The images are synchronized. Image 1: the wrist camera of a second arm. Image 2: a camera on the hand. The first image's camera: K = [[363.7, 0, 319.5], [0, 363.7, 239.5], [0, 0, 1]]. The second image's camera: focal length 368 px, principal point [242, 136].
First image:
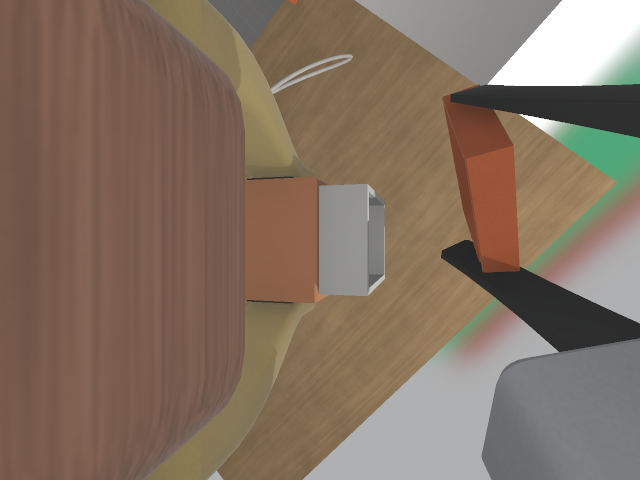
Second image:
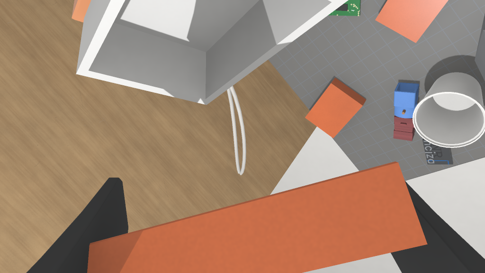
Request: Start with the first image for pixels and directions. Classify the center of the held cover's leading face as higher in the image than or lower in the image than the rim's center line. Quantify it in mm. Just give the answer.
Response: 18.2 mm higher
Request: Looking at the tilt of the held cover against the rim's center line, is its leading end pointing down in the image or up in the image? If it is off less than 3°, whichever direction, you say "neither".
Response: Down
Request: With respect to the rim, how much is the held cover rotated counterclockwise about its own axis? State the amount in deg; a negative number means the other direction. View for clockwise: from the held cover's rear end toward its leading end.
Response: -43
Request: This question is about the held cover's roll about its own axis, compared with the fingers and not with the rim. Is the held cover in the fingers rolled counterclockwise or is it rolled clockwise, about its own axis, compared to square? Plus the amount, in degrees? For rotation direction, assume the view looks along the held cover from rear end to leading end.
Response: 14° counterclockwise
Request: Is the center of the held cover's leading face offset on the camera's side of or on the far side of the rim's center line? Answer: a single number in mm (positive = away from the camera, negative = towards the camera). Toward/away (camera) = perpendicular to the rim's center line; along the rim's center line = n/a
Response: 10.4
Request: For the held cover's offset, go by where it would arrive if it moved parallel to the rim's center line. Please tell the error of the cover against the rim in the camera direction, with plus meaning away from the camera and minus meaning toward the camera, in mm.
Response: +10.4 mm
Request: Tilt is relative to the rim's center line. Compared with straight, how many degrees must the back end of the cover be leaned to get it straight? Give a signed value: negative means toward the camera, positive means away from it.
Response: +3°
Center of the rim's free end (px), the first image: [377, 239]
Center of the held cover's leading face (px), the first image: [463, 190]
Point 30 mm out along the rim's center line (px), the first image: [461, 239]
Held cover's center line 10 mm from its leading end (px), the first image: [491, 183]
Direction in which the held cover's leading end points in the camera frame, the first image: [-0.92, 0.22, 0.32]
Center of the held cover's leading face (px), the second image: [247, 208]
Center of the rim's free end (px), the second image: [193, 41]
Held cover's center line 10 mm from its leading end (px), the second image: [258, 253]
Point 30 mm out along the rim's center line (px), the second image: [189, 185]
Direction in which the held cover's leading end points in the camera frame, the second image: [-0.24, -0.94, 0.24]
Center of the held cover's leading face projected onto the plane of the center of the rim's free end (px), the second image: [244, 81]
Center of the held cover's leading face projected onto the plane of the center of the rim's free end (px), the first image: [380, 193]
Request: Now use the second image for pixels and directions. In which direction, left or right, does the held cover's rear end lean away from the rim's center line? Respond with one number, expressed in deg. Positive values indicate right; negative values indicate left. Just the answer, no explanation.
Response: 13
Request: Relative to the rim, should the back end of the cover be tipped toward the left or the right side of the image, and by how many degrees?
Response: Toward the left side, 13 degrees
